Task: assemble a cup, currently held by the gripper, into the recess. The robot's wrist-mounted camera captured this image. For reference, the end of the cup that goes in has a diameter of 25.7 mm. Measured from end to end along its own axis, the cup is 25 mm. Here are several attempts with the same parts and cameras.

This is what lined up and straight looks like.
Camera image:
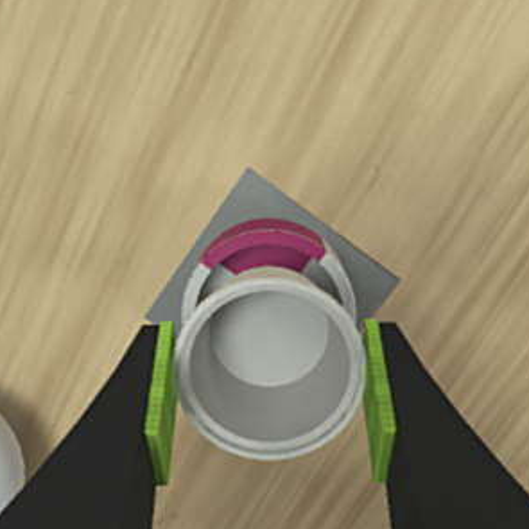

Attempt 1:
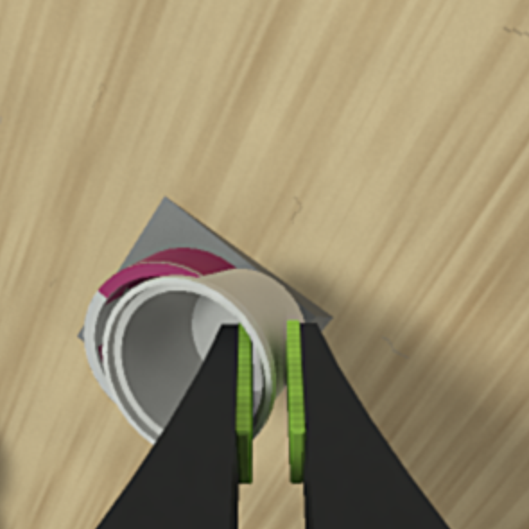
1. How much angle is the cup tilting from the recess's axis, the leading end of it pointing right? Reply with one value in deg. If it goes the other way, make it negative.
10

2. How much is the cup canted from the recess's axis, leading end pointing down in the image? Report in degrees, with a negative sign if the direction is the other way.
0
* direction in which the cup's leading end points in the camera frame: [0.39, -0.35, 0.85]
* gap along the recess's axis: 2 mm

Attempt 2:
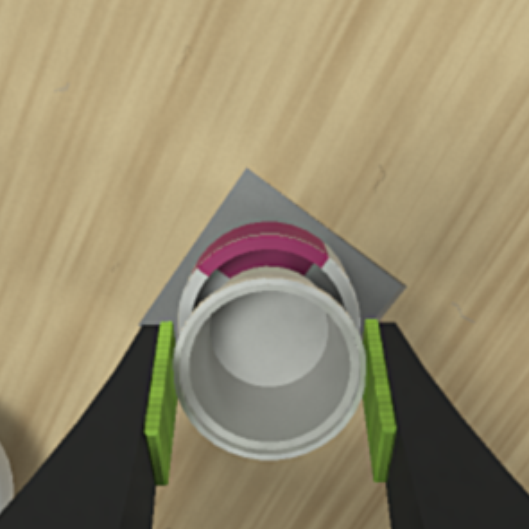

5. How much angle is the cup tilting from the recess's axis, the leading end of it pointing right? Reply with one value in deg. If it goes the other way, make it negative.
0

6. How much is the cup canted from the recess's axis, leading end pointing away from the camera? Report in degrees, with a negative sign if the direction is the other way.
0
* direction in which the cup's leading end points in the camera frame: [-0.02, -0.38, 0.93]
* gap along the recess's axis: 0 mm

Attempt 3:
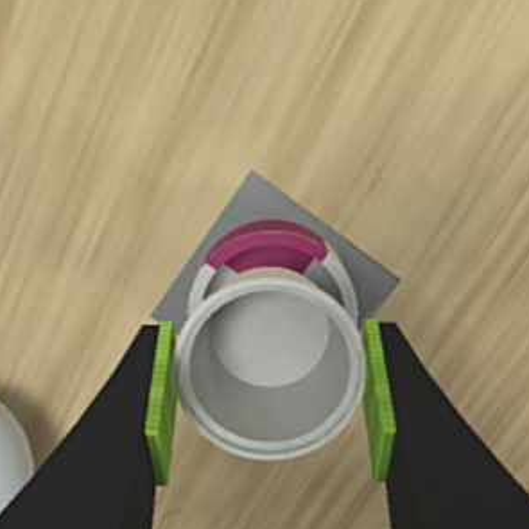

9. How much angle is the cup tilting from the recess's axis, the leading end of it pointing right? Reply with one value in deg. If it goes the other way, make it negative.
0

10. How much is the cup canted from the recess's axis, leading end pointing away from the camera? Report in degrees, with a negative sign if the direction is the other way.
0
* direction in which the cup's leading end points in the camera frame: [-0.02, -0.38, 0.93]
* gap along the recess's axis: 12 mm

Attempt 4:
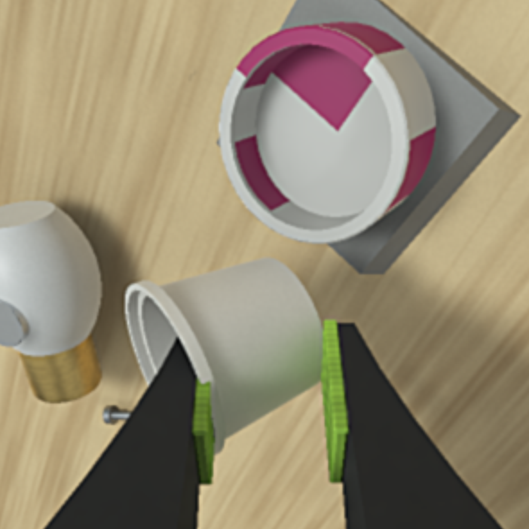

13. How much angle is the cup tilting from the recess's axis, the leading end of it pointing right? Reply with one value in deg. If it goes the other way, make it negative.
30

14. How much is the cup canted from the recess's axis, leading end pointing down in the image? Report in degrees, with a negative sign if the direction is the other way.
-8
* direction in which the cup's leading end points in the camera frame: [0.83, -0.39, 0.39]
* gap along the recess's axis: 10 mm
